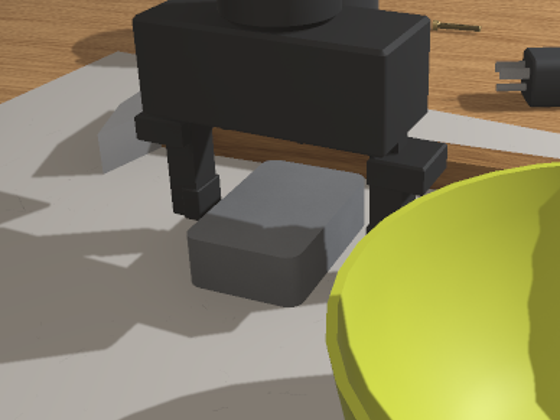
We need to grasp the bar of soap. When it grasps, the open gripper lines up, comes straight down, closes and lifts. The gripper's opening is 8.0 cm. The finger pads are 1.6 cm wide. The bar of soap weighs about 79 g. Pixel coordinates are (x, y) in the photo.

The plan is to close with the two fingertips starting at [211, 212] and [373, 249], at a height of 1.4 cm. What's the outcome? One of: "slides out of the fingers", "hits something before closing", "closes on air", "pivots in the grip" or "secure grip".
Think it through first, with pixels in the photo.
Way in: clear.
The fingers overlap it by 1.0 cm from their tips.
Width at the pads: 5.2 cm
Once gripped, the pads press on it head-on.
Weight: about 79 g
Center of mass: [281, 227], 0.3 cm horizontally from the middle of where it's gripped
The pads can hold that.
Answer: secure grip
